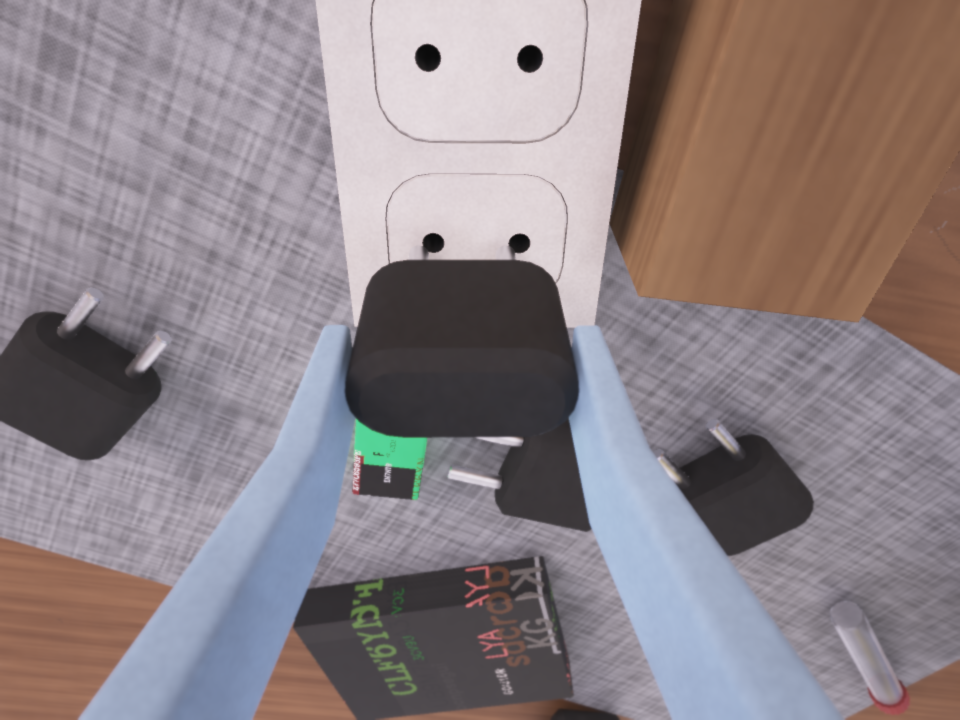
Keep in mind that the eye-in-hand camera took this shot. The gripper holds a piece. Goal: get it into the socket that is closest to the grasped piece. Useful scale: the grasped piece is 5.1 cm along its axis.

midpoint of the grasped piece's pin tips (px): [462, 253]
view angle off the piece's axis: 28 degrees
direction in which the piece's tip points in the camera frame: [-0.01, -0.60, 0.80]
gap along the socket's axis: 1.5 mm
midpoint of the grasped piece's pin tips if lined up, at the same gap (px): [476, 246]
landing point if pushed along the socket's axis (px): [462, 250]
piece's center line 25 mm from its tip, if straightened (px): [461, 315]

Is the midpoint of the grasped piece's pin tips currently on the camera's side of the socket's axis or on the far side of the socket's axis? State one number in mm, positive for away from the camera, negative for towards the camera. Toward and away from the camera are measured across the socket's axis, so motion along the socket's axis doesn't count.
1.7

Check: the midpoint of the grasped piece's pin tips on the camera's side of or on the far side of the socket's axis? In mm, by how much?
1.7 mm to the far side

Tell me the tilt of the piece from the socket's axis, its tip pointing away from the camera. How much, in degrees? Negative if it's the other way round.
0

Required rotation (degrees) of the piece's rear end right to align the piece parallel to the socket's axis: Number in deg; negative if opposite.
0
